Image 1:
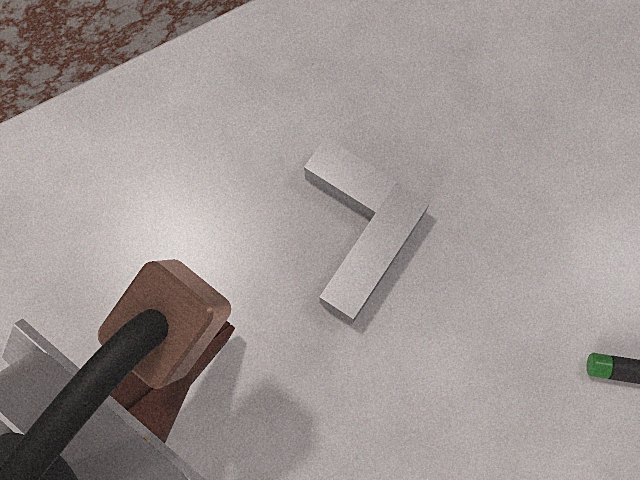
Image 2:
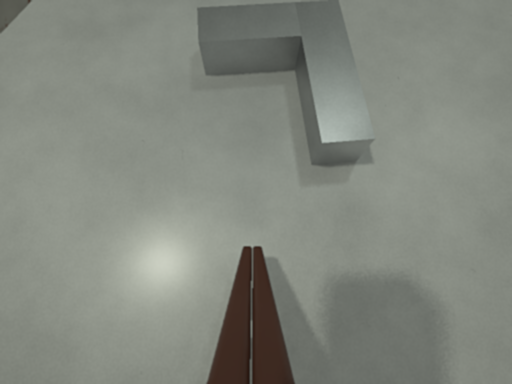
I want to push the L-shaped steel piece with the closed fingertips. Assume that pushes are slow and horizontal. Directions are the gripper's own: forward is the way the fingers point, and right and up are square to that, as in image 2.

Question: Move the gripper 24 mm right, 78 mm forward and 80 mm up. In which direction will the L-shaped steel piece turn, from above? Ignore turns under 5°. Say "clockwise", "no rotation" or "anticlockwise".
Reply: no rotation

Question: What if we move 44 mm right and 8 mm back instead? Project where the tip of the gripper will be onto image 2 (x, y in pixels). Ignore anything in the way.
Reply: (382, 274)

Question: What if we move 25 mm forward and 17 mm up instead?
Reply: (253, 187)
